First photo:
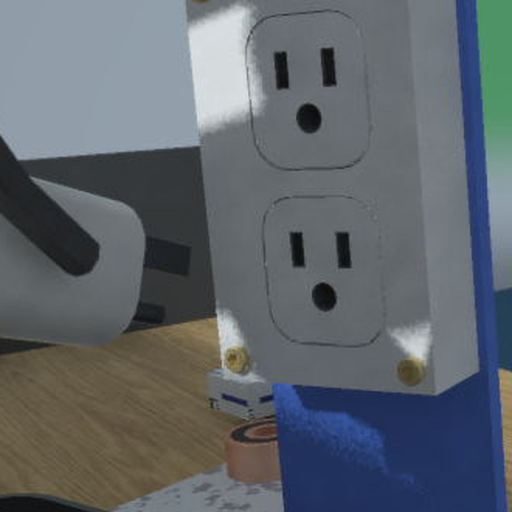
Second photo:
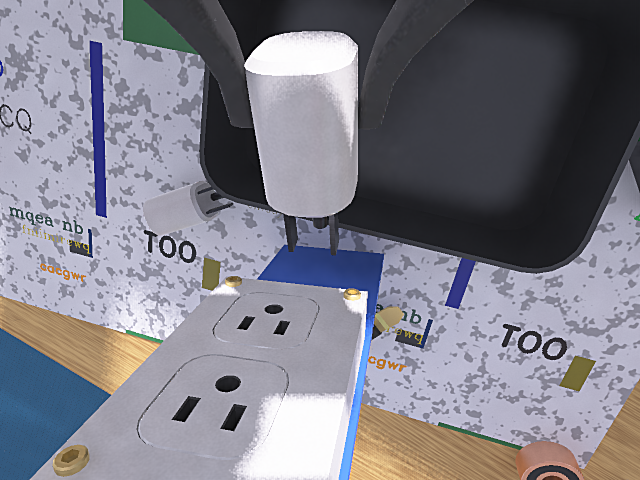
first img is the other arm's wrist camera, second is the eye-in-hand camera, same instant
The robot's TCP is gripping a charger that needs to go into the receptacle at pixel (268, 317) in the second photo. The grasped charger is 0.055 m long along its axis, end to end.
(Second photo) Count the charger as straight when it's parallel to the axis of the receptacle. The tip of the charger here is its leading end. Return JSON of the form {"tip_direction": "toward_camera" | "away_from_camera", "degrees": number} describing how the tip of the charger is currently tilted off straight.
{"tip_direction": "away_from_camera", "degrees": 18}

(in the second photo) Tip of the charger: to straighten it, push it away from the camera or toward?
Toward

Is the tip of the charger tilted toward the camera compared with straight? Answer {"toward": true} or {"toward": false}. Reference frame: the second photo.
{"toward": false}

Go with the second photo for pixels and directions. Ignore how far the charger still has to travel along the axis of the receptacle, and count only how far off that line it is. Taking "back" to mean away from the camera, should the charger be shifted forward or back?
back

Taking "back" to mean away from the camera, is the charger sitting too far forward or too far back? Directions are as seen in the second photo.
too far forward

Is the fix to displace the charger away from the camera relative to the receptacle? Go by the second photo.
Yes

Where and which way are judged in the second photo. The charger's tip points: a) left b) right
b

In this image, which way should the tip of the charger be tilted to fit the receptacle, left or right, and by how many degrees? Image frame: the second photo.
Left, 5 degrees

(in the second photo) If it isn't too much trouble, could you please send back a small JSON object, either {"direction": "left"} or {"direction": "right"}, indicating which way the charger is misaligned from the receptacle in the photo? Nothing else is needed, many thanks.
{"direction": "right"}

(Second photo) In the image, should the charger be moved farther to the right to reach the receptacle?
No
